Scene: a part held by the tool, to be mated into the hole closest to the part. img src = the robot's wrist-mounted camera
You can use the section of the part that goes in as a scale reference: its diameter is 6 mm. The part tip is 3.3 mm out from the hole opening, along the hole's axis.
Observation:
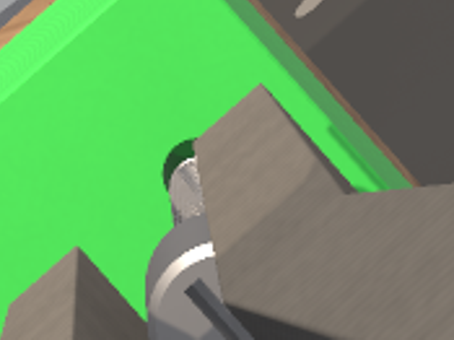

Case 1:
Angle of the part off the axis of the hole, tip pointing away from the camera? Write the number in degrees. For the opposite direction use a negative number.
0
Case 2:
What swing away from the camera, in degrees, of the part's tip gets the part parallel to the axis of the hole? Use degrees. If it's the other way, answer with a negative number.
0
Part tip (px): (200, 187)
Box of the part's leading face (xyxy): [169, 155, 232, 219]
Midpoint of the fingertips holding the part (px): (229, 301)
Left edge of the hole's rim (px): (163, 180)
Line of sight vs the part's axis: 22°
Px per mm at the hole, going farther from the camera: 10.7
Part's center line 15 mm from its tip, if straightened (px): (215, 263)
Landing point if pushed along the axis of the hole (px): (198, 173)
